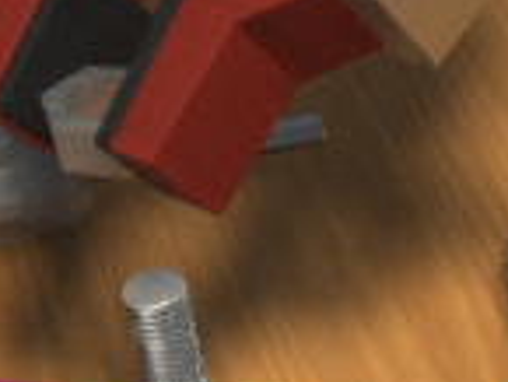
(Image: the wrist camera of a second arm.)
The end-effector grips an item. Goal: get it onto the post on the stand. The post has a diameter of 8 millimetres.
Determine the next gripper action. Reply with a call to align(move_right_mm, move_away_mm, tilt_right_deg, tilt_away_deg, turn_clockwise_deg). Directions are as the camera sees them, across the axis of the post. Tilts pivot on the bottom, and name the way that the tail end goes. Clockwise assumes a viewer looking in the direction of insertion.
align(1.1, -6.0, 1, -1, 0)
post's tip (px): (153, 286)
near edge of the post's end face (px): (157, 305)
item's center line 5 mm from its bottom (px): (102, 110)
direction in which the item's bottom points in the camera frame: [0.00, 0.74, 0.67]
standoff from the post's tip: 18.8 mm
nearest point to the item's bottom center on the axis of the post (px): (126, 170)
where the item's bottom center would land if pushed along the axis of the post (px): (138, 260)
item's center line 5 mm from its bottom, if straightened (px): (103, 110)
